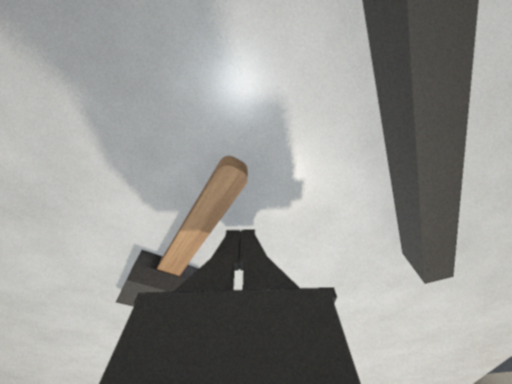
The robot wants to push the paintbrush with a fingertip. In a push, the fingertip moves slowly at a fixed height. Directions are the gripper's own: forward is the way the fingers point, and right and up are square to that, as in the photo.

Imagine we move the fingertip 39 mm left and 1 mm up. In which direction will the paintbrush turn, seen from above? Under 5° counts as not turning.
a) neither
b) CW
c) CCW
c
